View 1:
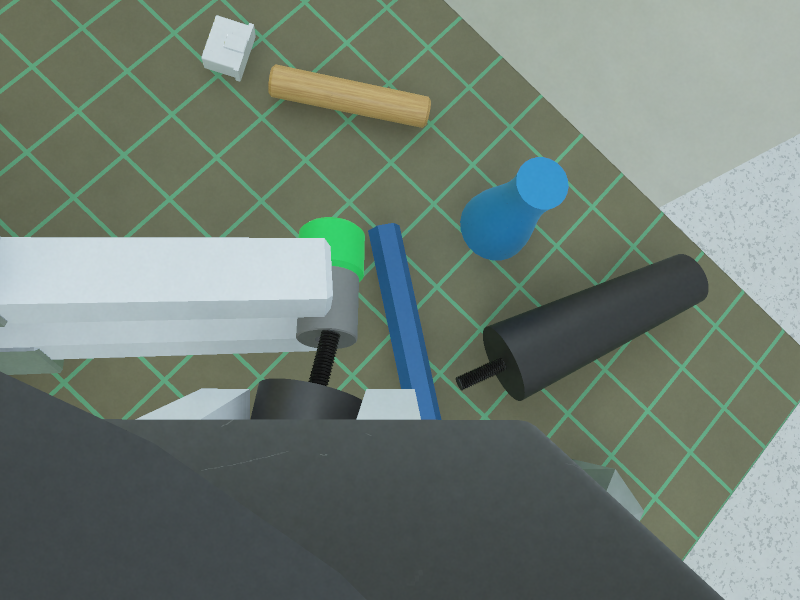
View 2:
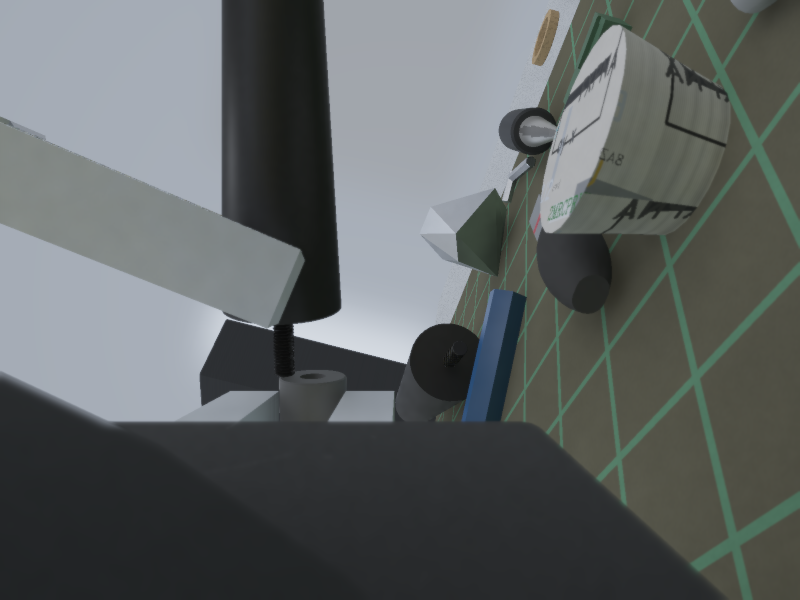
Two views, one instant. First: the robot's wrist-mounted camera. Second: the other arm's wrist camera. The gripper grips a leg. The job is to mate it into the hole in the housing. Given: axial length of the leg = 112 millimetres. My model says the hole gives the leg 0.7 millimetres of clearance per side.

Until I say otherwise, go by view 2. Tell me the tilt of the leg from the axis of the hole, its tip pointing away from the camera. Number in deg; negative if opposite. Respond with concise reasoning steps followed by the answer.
If it were straight, the leg would be seen about 78° from end-on
It's seen about 67° from end-on
Its rear end leans 78 - 67 = 11° towards the camera, so its tip points away from the camera
So: 11
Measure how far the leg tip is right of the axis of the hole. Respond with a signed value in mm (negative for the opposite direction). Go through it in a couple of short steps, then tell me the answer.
Tip at (284, 373), hole at (312, 376)
Gap along the axis ≈ 0.7 mm
Pushed straight in, it lands at (284, 375)
Its miss has a component of 28.0 px left
Scale that way ≈ 3.56 px/mm
Offset = 28.0 / 3.56 = 7.9 mm
So: -7.9
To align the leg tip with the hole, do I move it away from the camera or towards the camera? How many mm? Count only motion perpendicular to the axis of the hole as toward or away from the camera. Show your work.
View 2: tip at (284, 373), hole at (312, 376)
View 1: tip at (331, 333), hole at (326, 339)
Let g be the gap along the axis, d the offset away from view 2's camera, and s the offset to the right in view 2
s ≈ -7.9 mm
In view 2 it looks 1.1 mm out along the axis: 0.98 g + 0.21 d = 1.1
In view 1 it looks 1.2 mm across the axis (right is positive): 0.99 d + 0.13 s = 1.2
Solving: g = 0.6 mm, d = 2.2 mm
So: towards, 2.2 mm
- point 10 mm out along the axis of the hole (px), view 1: (325, 370)
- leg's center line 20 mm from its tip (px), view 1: (314, 397)
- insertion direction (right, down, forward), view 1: [0.00, -0.92, 0.40]
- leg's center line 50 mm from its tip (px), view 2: (279, 197)
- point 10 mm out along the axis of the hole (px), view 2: (312, 341)
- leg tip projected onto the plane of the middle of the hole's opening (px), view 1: (331, 330)
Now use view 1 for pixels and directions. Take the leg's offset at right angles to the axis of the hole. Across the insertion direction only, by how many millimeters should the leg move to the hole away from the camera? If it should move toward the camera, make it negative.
+8.1 mm
